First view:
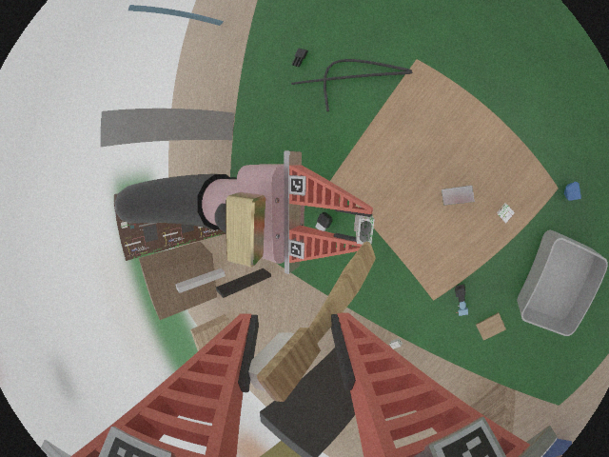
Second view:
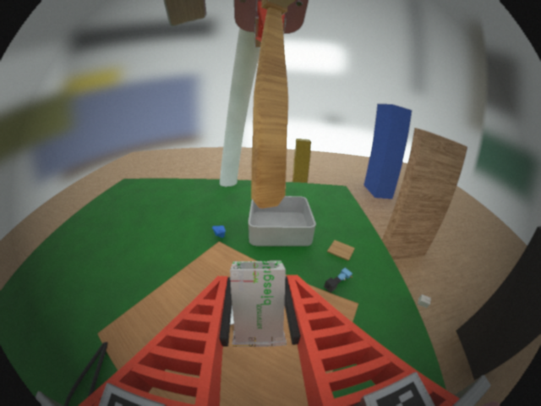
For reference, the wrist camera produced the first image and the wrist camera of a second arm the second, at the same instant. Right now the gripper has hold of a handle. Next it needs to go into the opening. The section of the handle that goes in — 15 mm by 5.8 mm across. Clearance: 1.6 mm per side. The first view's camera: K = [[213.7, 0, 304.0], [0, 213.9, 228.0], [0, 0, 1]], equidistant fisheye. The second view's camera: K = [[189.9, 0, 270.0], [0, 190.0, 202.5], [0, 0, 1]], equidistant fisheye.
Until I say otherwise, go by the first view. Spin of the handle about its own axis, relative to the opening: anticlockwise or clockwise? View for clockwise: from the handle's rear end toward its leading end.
anticlockwise
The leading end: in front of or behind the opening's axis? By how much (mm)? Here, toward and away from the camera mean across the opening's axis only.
5 mm behind
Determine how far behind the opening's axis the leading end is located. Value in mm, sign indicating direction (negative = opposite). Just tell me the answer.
5
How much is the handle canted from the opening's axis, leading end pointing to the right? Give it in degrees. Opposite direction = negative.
17
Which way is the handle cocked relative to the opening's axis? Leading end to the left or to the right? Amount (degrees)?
17° right
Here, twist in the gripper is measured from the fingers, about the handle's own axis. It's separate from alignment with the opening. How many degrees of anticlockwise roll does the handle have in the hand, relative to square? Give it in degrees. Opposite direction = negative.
27
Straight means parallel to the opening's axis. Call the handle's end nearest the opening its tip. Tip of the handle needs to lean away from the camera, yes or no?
No
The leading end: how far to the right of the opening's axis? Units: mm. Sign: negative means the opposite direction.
1
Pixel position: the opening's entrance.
(365, 231)
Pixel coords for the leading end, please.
(370, 249)
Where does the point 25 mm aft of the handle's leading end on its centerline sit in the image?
(361, 264)
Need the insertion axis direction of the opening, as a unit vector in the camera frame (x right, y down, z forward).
[0.20, -0.30, 0.93]
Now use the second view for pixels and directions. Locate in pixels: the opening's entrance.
(257, 265)
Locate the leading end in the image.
(268, 206)
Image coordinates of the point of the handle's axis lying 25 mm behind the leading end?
(270, 144)
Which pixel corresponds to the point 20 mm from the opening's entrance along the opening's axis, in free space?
(257, 216)
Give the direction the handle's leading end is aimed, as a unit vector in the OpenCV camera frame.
[-0.03, 0.96, 0.29]
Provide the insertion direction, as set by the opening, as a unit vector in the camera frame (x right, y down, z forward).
[0.00, 1.00, -0.01]
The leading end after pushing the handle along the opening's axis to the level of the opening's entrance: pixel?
(268, 263)
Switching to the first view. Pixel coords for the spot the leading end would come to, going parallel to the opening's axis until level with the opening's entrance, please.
(367, 237)
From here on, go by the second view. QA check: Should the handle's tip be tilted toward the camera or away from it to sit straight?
The tip should be tilted 17° toward the camera.
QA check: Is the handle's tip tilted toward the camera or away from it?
The tip is tilted 17° away from the camera.
